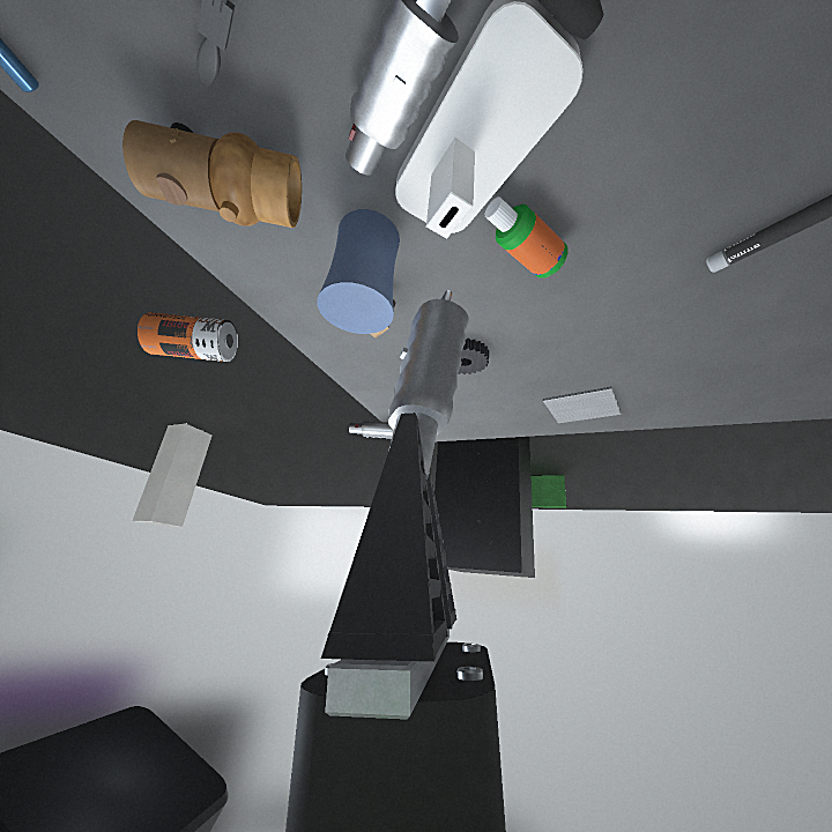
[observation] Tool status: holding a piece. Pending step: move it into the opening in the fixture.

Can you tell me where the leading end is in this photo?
(444, 299)
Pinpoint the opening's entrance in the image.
(448, 217)
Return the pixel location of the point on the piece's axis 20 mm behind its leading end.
(435, 341)
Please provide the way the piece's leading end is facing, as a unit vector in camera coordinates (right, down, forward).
[0.20, -0.88, 0.44]
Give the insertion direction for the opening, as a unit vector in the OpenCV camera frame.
[0.09, -0.92, 0.39]
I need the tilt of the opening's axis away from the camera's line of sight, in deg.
38
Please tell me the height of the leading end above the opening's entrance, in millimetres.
38
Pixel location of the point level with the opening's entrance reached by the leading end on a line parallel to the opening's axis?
(449, 226)
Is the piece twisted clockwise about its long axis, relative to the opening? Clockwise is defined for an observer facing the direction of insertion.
No
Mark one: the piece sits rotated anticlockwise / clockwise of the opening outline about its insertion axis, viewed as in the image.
anticlockwise
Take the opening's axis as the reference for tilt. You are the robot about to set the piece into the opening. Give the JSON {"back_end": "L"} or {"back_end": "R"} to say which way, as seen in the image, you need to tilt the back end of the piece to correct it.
{"back_end": "R"}
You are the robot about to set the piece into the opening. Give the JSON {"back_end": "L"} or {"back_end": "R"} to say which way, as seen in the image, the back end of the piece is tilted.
{"back_end": "L"}
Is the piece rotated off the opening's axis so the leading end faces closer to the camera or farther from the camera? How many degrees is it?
4 degrees farther
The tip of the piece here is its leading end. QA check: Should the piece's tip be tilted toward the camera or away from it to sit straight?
The tip should be tilted 4° toward the camera.
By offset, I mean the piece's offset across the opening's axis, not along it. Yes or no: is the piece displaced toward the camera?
No
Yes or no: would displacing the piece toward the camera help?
Yes
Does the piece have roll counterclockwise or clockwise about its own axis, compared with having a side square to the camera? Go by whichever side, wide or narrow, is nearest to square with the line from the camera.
Clockwise
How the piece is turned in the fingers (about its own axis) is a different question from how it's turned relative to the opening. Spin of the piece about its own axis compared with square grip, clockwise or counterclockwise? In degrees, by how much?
27 degrees clockwise
